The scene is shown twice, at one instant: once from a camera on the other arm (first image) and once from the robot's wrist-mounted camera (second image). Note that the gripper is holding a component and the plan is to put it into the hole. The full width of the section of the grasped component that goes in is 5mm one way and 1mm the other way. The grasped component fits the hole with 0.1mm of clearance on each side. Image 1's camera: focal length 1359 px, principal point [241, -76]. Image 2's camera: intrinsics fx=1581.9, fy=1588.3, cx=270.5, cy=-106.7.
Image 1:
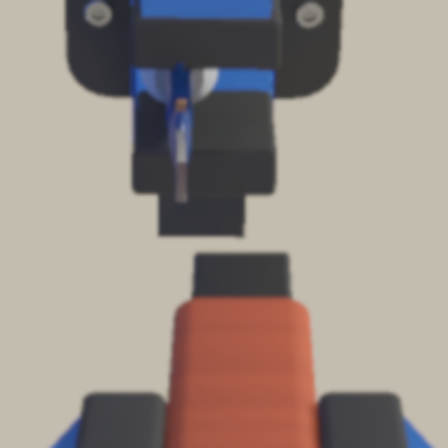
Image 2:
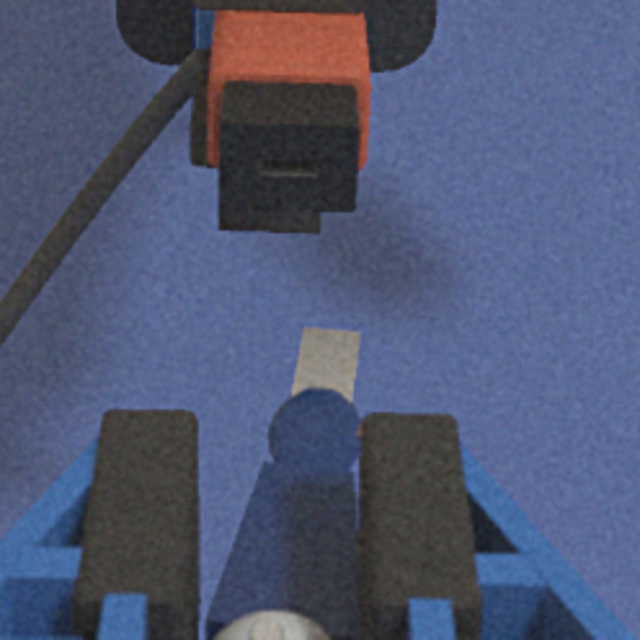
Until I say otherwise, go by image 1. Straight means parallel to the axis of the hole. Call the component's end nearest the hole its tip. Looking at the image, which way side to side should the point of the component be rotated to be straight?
Left
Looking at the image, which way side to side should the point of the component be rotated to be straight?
Left
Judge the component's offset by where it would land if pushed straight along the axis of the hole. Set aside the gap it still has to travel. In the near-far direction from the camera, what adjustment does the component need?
Move it farther from the camera.
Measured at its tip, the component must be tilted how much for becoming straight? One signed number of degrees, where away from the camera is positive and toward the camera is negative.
+7.4°
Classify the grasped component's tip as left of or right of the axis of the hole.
Left
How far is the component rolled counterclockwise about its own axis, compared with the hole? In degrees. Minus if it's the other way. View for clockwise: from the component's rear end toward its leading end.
1.2
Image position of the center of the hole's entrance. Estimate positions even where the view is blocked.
[241, 308]
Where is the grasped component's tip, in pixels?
[181, 182]
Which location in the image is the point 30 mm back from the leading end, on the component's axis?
[179, 85]
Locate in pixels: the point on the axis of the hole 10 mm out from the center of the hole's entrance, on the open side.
[241, 249]
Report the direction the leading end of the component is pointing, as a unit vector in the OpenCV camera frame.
[0.05, 0.24, -0.97]
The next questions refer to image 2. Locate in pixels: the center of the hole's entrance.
[288, 168]
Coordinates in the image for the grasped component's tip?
[332, 333]
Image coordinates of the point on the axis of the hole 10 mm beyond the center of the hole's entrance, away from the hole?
[288, 225]
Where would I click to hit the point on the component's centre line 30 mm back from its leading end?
[287, 609]
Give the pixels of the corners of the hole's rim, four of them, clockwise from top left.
[261, 161], [315, 163], [315, 174], [261, 173]
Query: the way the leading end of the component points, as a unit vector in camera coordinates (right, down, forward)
[0.14, -0.39, 0.91]
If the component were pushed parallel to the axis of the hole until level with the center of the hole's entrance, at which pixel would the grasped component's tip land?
[328, 228]
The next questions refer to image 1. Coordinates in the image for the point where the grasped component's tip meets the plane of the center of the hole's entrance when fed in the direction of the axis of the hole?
[174, 273]
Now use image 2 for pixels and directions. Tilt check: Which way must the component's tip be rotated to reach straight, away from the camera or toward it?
The tip must be rotated 2.5° away from the camera.
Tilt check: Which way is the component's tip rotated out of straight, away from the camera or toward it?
The tip is rotated 2.5° toward the camera.
